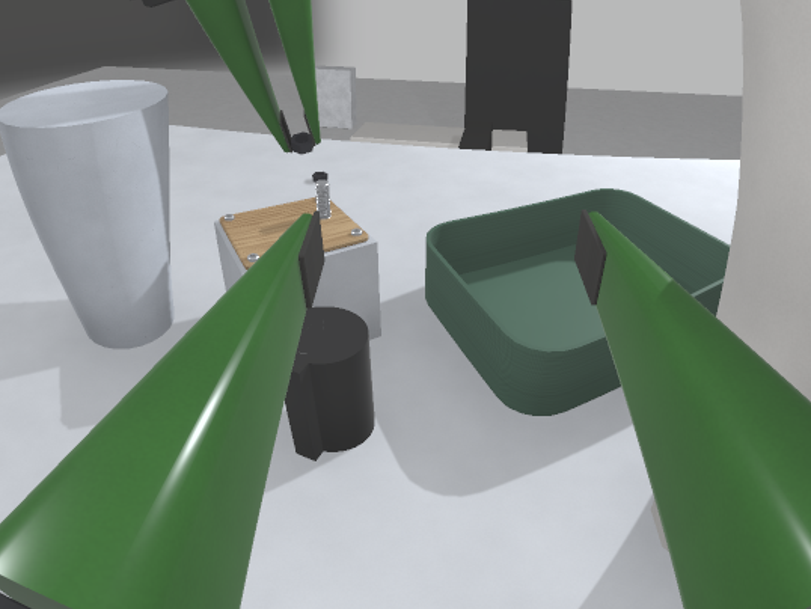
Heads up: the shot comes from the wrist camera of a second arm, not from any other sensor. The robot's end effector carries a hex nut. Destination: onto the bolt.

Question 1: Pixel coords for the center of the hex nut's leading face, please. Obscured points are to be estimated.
(303, 147)
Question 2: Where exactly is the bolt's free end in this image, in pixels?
(321, 182)
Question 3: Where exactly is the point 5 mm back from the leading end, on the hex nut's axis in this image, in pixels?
(302, 141)
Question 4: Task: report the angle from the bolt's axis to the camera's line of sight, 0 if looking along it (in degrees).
66.7°
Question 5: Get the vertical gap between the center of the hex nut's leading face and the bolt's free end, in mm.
6 mm
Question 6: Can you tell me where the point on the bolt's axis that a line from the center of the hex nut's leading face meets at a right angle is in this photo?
(321, 172)
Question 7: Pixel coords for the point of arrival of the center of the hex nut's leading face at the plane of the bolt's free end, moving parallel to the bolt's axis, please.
(303, 156)
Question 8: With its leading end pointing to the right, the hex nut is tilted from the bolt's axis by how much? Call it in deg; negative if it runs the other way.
+2.7
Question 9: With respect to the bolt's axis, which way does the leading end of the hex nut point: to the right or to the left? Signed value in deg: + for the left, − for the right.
-2.7
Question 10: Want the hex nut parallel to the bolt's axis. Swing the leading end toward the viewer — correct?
Yes
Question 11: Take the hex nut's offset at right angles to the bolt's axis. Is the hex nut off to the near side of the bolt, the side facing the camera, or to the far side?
far
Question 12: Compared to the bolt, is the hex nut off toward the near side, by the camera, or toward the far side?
Toward the far side, 42 mm.
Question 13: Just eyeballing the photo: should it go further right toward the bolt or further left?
It should go further right.
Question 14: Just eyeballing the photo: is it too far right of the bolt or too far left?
It's too far left.
